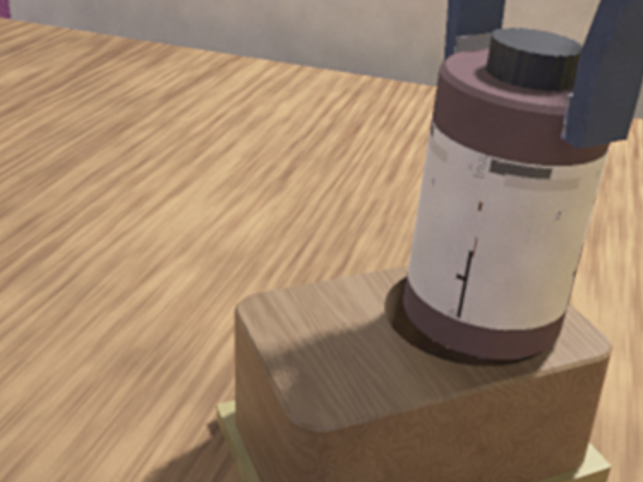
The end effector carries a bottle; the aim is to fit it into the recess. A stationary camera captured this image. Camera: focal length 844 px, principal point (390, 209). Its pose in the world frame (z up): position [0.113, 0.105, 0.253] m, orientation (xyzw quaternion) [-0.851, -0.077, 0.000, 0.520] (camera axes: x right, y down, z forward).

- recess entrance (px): (470, 311)
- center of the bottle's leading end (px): (481, 313)
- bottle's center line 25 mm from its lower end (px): (493, 258)
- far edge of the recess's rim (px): (477, 268)
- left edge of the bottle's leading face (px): (409, 298)
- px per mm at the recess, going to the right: 2.5
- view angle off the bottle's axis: 57 degrees
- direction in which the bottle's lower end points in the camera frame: [-0.12, 0.88, 0.45]
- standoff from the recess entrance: 3.8 mm
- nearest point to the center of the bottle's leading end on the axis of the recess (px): (471, 303)
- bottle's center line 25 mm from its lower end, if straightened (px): (490, 258)

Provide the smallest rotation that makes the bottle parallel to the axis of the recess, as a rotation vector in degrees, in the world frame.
[1, -2, 0]

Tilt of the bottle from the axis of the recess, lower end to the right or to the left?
left

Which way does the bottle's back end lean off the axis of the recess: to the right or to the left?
right

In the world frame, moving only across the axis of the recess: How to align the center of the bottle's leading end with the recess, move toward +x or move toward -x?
-x

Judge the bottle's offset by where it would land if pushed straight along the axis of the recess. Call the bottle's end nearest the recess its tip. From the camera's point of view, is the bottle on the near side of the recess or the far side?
The near side.

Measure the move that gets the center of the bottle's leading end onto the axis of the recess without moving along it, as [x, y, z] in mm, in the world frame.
[-4.2, 5.8, 0.0]
